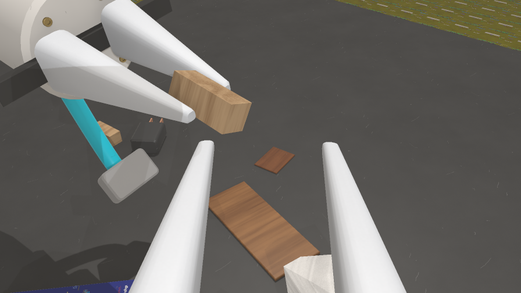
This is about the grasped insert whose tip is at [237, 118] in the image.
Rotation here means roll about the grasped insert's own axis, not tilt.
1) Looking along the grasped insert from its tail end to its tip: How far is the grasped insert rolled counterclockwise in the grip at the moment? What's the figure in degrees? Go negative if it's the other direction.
+31.2
